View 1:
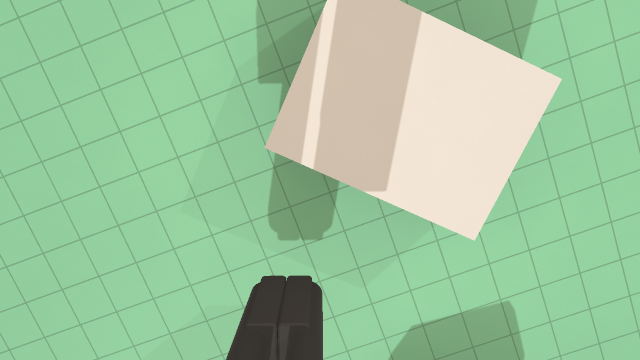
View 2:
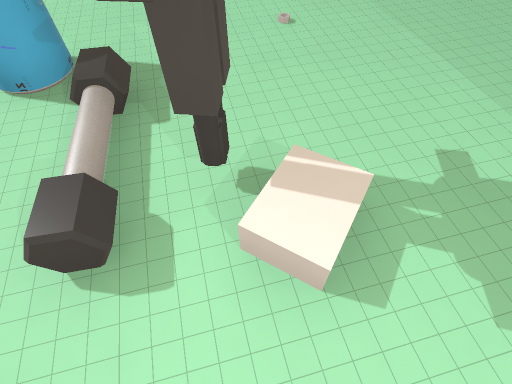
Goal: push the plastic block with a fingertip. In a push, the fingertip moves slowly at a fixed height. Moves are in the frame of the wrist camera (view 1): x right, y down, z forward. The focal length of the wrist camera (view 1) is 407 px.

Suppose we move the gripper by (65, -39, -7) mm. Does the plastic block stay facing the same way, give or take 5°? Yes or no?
No
